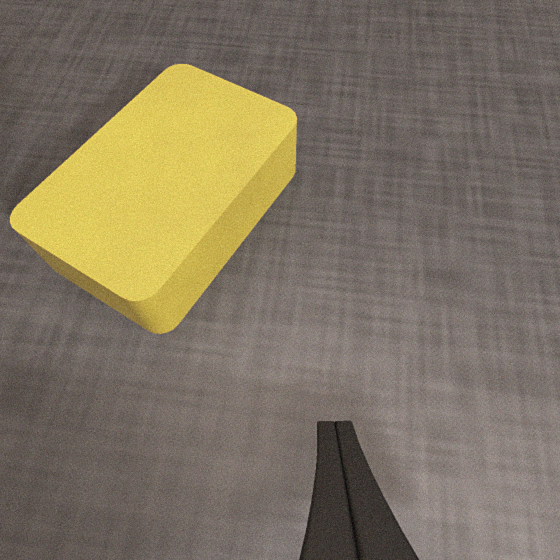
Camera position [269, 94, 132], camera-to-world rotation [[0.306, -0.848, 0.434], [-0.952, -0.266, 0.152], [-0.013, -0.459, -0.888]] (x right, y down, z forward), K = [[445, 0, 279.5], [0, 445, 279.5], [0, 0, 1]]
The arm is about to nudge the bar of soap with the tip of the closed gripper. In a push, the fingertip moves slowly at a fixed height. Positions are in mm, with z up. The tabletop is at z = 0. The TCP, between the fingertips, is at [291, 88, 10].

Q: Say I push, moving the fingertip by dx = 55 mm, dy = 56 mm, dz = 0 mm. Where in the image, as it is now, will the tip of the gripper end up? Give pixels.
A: [214, 211]

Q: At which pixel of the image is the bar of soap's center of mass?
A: [171, 189]

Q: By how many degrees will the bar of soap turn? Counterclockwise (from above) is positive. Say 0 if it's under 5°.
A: 7

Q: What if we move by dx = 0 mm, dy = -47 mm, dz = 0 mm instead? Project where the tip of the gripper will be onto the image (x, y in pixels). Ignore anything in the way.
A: [518, 489]

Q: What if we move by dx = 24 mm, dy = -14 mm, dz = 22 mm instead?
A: [426, 331]

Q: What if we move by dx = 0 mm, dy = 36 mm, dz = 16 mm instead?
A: [196, 371]

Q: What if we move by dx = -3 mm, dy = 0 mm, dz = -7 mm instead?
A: [328, 444]

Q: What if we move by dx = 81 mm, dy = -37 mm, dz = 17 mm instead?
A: [529, 185]
